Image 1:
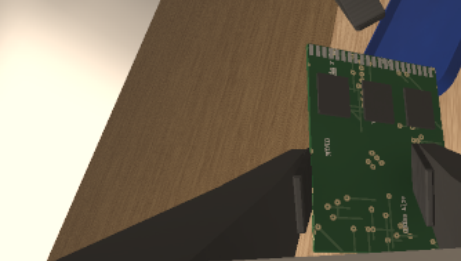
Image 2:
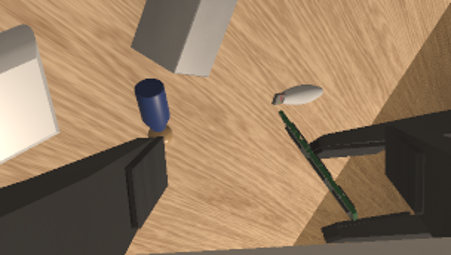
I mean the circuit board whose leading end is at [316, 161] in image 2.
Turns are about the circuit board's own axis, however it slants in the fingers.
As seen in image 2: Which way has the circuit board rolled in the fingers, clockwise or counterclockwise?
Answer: Counterclockwise
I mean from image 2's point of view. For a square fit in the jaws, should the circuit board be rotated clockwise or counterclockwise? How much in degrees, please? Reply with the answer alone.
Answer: Clockwise, 24 deg
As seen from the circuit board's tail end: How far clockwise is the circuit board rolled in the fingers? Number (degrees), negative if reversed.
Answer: +24
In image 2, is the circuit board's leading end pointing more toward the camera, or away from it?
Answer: Toward
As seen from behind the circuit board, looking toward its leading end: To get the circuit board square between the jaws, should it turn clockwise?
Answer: No
